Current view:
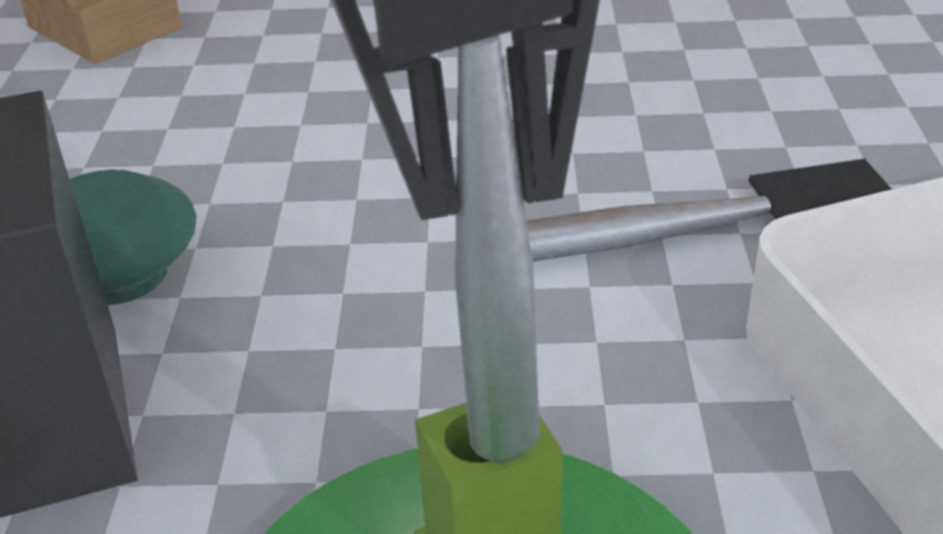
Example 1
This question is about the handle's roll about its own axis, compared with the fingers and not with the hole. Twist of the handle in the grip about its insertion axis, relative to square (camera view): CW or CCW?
CCW

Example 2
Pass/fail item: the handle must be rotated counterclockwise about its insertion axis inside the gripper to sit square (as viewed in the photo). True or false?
False

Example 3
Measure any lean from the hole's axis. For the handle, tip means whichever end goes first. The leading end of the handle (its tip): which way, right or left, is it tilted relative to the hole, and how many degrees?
Right, 2°

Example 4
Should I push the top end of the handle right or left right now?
Right

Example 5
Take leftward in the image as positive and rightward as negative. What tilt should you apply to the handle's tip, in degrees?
2°

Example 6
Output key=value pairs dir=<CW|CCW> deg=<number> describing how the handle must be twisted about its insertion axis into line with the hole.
dir=CW deg=3

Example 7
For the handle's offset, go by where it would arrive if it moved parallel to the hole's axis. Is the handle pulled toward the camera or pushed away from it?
pulled

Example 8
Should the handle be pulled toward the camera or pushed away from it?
pushed

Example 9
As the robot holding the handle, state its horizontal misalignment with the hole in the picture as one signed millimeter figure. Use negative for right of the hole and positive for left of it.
-3.5 mm

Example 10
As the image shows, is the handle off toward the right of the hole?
Yes
